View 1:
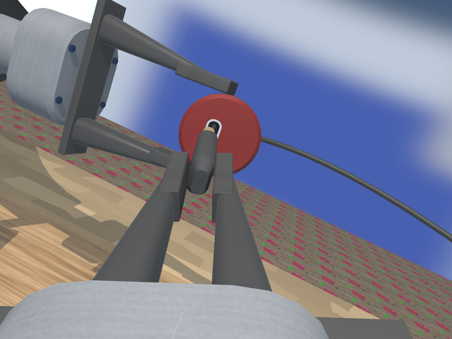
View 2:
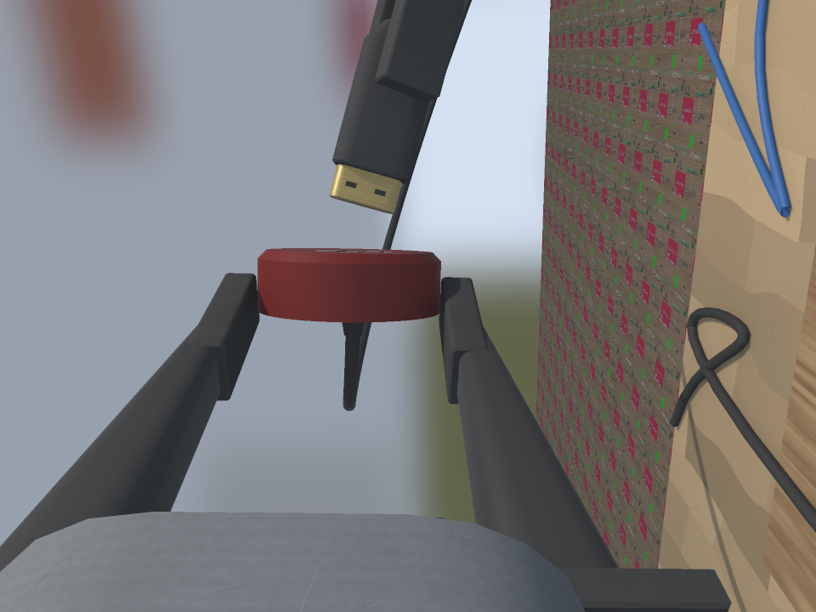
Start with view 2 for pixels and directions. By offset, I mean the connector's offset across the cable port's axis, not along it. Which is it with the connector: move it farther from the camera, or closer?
Move it farther from the camera, 1.7 mm.
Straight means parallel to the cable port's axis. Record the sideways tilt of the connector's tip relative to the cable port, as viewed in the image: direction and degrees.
Left, 14°
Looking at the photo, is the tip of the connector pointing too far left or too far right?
It's pointing too far left.
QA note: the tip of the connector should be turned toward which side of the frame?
Right
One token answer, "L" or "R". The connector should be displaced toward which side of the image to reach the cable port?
L
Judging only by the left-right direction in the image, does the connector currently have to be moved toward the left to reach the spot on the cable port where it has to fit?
Yes
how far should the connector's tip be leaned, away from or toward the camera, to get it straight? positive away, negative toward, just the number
+3°
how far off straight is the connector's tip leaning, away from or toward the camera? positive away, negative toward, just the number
-3°
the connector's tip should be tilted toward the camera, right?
no
